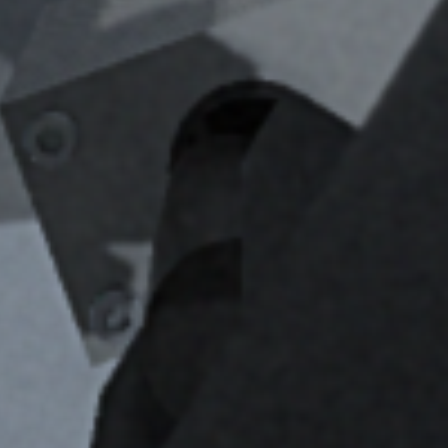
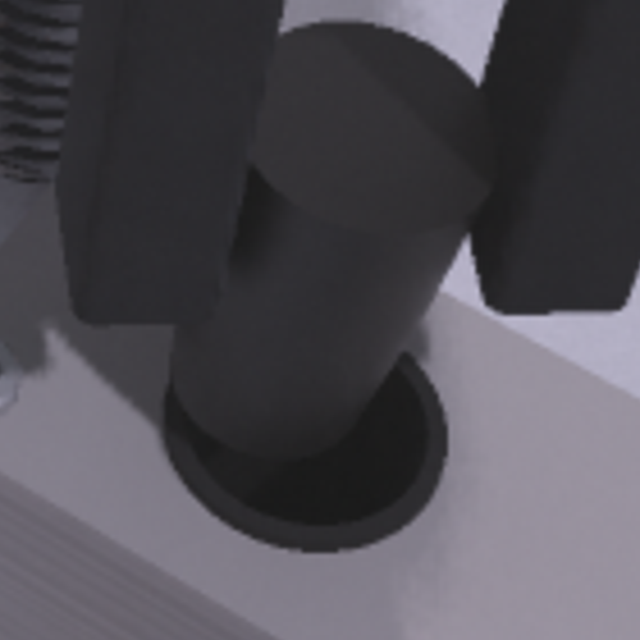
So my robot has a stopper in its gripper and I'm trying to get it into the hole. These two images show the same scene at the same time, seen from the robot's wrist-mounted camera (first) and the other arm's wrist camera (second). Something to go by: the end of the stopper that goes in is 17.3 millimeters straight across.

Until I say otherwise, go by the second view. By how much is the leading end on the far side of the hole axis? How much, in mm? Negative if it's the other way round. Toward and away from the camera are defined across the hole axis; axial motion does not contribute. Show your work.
The second view: leading end at (266, 376), hole at (305, 421)
The first view: leading end at (227, 196), hole at (254, 169)
Let g be the gap along the axis, d the offset away from the second view's camera, and s the offset to the right in the second view
s ≈ -3.6 mm
In the second view it looks 2.4 mm out along the axis: 0.57 g + 0.82 d + 0.01 s = 2.4
In the first view it looks 2.8 mm out along the axis: 0.43 g - 0.72 d - 0.54 s = 2.8
Solving: g = 3.2 mm, d = 0.7 mm
Answer: 0.7
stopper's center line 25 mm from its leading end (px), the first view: (236, 306)
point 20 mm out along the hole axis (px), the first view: (256, 261)
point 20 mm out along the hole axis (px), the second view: (347, 265)
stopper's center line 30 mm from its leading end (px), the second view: (365, 132)
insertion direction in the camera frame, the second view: [0.02, 0.65, 0.76]
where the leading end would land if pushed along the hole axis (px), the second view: (260, 400)
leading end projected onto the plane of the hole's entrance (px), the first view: (227, 183)
